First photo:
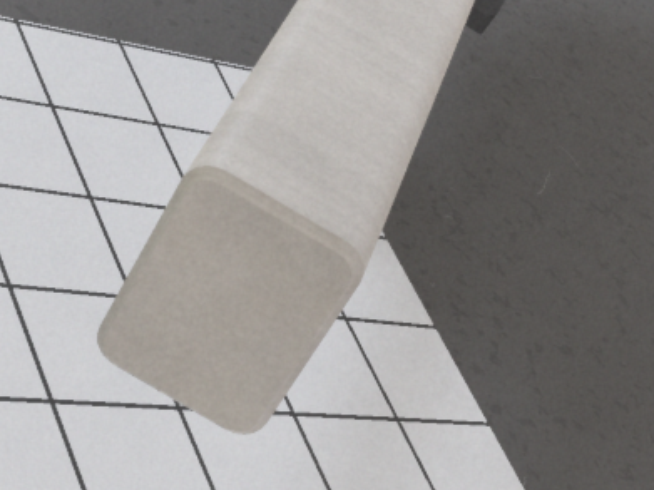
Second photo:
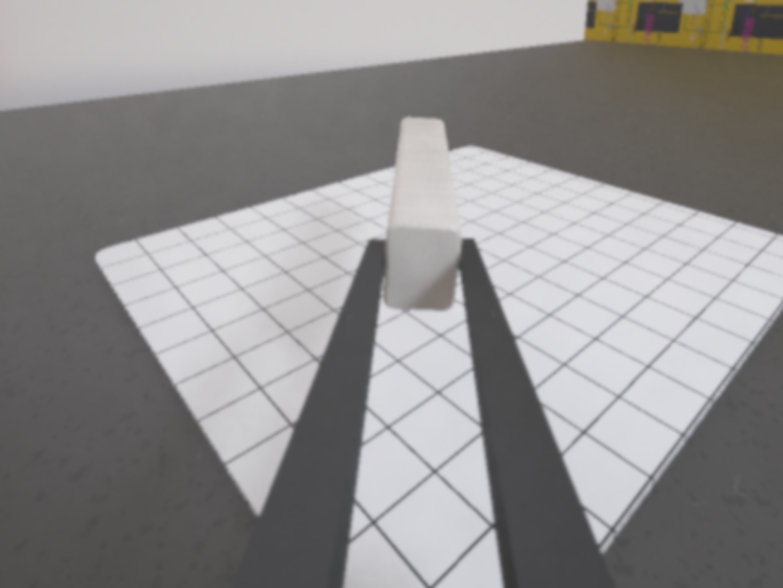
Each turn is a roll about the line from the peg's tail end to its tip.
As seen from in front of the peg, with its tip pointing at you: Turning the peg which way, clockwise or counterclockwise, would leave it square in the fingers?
clockwise

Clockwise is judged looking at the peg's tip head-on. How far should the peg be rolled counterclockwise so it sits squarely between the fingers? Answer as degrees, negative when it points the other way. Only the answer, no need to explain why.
-4.1
